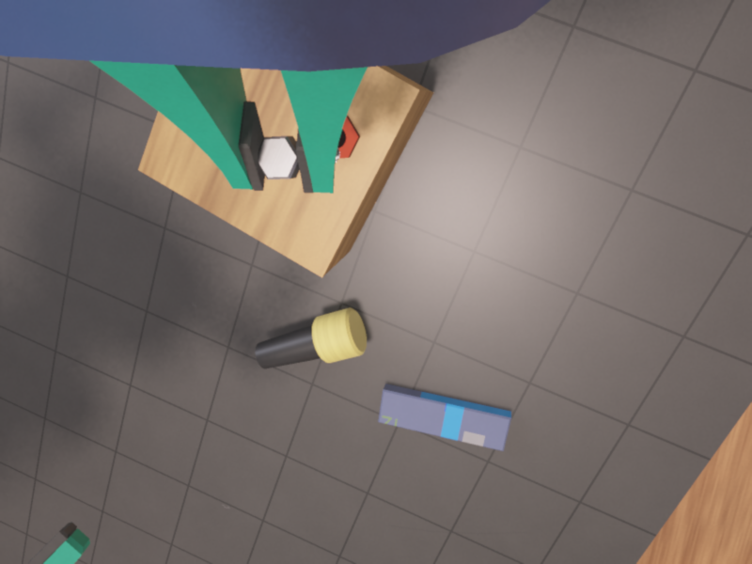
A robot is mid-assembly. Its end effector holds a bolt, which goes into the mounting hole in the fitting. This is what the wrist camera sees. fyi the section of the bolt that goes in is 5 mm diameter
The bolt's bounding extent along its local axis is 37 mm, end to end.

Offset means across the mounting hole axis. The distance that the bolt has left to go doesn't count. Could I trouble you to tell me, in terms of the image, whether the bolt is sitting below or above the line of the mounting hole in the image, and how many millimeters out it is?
Below, 3.9 mm
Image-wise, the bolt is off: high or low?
Low
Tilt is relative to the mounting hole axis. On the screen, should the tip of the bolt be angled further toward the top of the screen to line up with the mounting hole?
Yes
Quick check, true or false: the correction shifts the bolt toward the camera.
False
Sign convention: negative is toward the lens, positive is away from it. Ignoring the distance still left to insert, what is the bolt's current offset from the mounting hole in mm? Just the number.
-6.2
